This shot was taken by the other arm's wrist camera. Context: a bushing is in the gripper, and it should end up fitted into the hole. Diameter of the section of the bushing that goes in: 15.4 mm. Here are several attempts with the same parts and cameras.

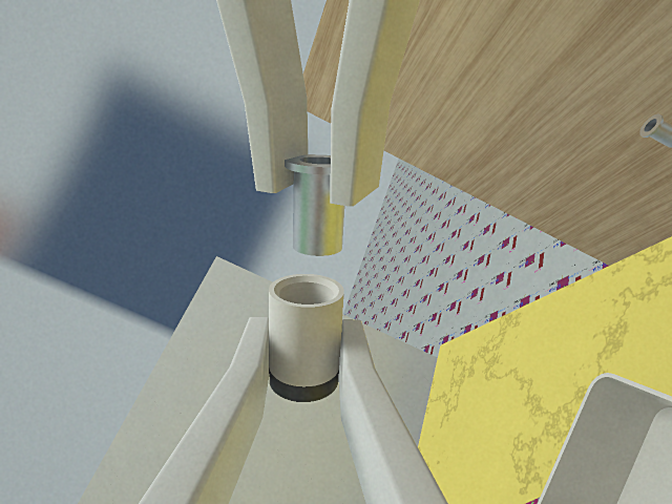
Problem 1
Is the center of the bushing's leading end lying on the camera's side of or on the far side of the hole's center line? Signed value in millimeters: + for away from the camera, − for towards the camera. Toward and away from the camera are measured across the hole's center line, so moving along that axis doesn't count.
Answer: 5
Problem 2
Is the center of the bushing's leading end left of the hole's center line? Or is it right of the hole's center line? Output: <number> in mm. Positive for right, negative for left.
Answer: 3
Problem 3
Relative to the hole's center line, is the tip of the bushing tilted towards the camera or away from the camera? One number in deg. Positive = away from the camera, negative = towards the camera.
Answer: 0

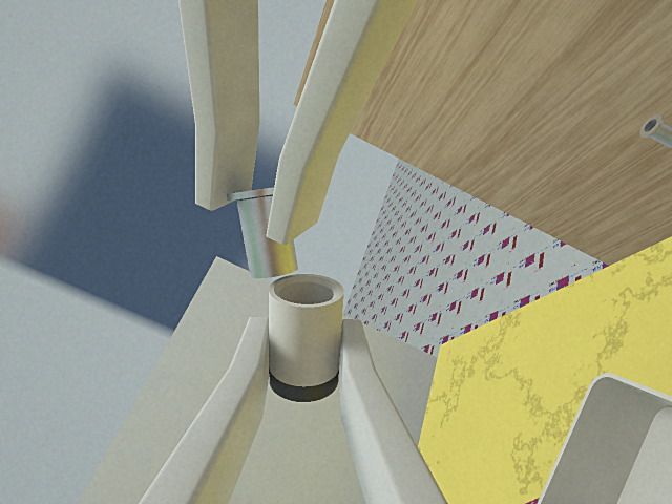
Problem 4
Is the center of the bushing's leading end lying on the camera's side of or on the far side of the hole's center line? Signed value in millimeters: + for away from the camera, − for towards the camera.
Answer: 8
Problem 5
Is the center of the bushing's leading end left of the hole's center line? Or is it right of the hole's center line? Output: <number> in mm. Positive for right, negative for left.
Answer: -10
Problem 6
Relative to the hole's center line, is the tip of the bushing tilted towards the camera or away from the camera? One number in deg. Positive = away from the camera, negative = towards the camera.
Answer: -13

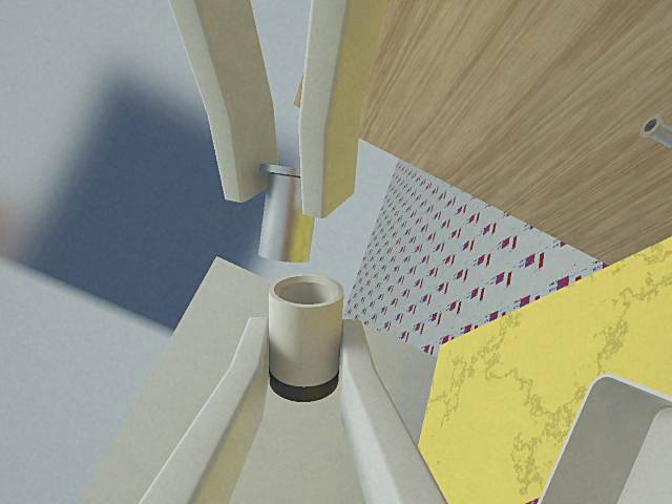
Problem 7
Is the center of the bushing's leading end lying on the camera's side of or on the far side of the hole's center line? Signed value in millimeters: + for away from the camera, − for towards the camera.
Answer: 2
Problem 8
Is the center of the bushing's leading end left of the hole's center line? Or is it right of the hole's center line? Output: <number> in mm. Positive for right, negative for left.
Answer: -7
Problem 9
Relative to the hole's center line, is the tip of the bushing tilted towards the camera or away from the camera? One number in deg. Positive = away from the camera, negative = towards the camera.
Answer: -12

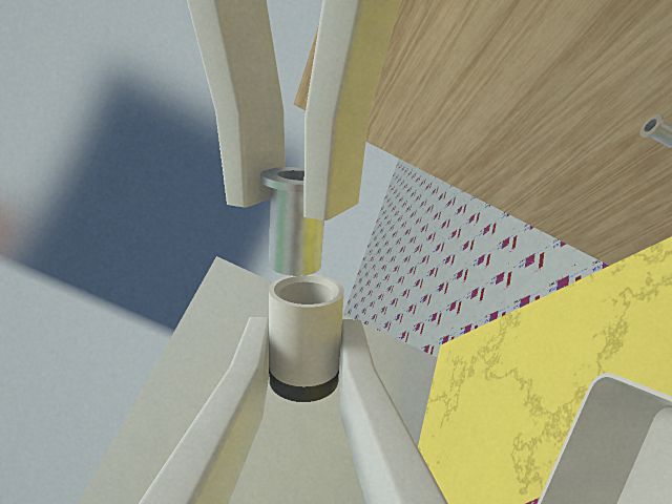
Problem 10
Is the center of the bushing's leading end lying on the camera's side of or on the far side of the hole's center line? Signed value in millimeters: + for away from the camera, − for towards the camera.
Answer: -3
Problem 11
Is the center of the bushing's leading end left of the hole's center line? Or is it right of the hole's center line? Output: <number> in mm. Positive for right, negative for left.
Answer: -4
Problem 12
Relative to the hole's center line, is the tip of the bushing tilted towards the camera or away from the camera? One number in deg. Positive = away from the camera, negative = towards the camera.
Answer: 1

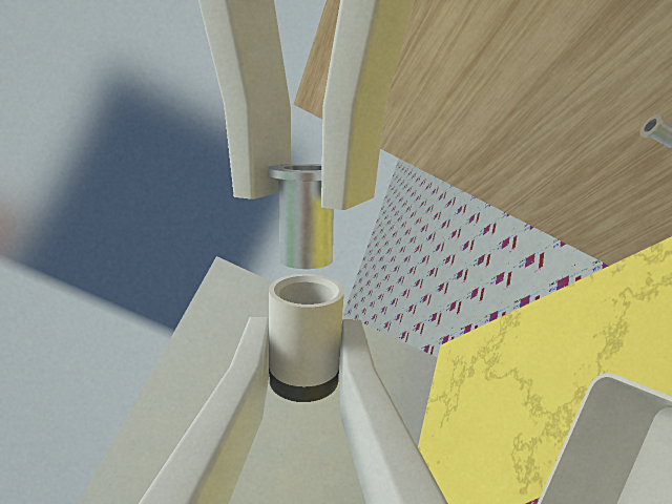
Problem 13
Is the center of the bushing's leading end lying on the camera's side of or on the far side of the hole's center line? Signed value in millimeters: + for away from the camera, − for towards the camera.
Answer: -4
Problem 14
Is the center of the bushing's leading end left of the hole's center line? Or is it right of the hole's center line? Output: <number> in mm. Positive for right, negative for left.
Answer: 0
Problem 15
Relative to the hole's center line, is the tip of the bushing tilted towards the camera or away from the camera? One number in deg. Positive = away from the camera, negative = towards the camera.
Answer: -4

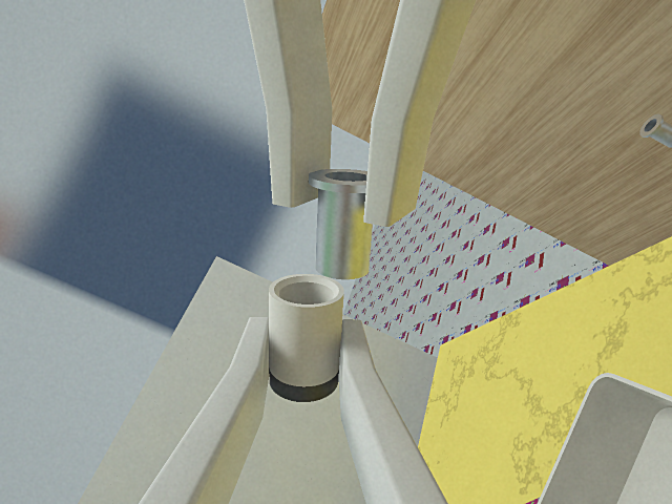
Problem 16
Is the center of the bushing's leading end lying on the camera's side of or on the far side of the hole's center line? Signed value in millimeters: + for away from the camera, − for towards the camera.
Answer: -7
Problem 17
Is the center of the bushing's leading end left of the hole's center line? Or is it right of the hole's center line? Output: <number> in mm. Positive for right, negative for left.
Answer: 10
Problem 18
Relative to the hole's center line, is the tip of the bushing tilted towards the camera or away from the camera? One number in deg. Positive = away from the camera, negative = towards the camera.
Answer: 0

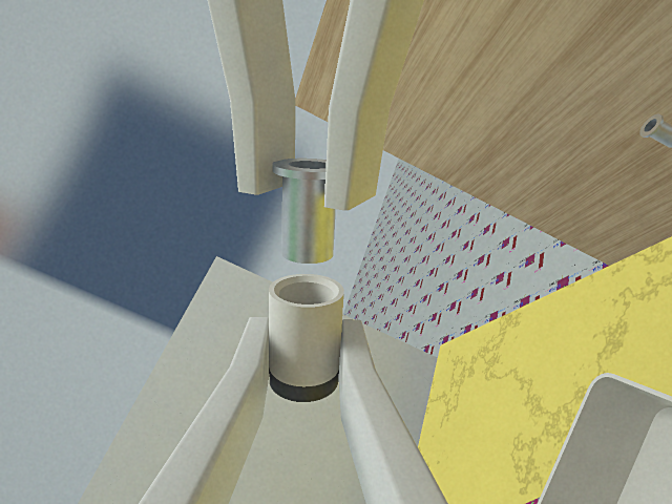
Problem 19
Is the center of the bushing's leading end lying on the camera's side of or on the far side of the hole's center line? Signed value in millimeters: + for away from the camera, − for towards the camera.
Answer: 0
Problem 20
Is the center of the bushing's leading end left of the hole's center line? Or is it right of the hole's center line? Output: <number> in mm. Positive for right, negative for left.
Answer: 0
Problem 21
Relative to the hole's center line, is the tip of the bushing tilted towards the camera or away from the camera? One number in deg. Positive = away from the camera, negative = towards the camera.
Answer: 0

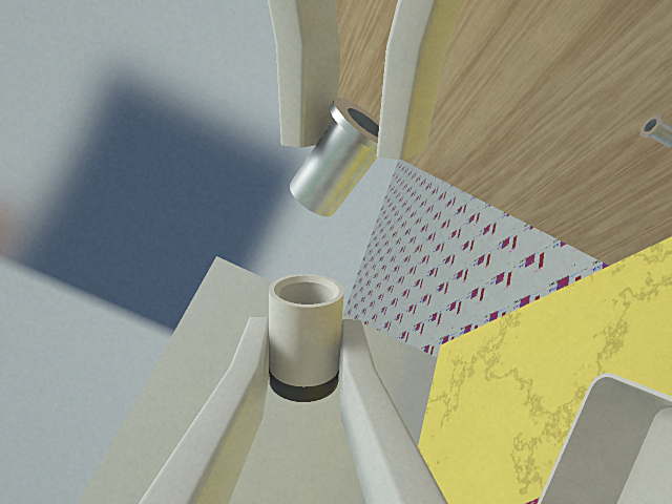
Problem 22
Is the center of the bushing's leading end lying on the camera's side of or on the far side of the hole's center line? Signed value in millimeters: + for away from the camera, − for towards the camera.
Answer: 2
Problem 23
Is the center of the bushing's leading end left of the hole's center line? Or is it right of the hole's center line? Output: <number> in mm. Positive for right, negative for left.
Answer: 1
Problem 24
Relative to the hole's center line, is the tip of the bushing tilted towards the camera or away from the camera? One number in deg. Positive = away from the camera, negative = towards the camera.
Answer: 16
